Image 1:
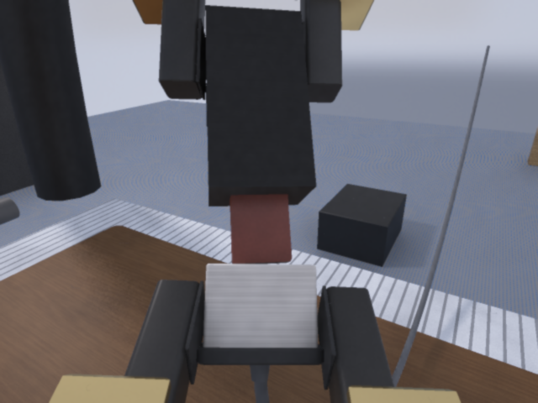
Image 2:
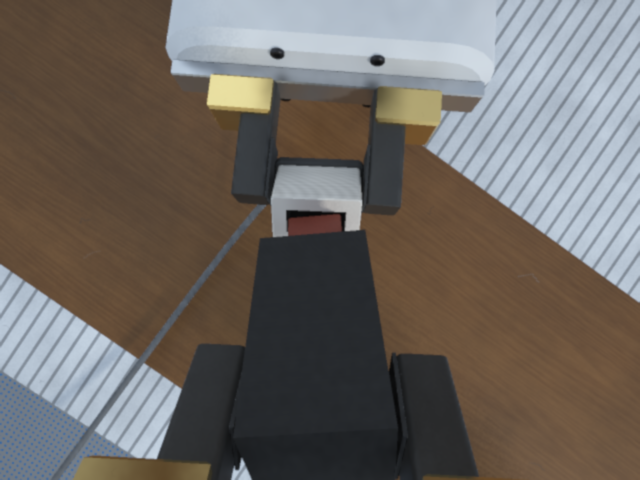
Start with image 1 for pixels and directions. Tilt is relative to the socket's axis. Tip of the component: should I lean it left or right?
Left.

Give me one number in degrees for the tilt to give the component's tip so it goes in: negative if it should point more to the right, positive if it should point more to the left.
+3.5°
